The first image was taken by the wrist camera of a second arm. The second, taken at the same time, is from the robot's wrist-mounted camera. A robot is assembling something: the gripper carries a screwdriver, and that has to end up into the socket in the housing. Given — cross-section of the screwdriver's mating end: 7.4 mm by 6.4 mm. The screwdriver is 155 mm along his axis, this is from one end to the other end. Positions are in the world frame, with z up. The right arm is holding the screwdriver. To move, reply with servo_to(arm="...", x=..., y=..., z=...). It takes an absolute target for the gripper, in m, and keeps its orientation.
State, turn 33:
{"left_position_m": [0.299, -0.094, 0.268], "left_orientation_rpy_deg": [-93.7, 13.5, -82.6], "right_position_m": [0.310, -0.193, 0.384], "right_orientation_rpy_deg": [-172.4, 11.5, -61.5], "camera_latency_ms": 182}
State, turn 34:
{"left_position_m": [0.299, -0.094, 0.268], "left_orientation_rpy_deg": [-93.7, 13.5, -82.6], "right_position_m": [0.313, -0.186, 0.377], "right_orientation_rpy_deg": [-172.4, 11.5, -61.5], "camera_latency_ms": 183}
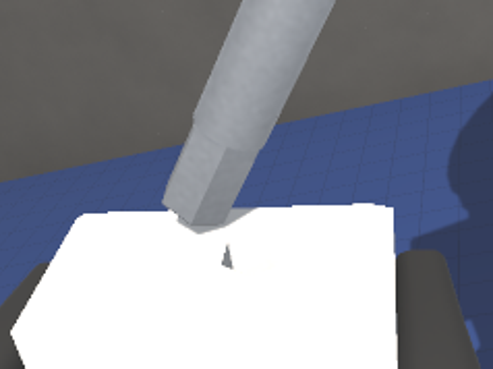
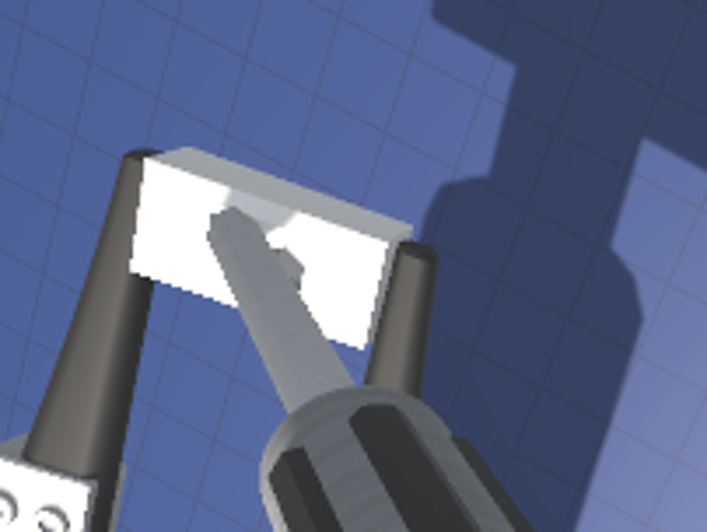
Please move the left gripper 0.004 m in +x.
servo_to(arm="left", x=0.303, y=-0.094, z=0.268)
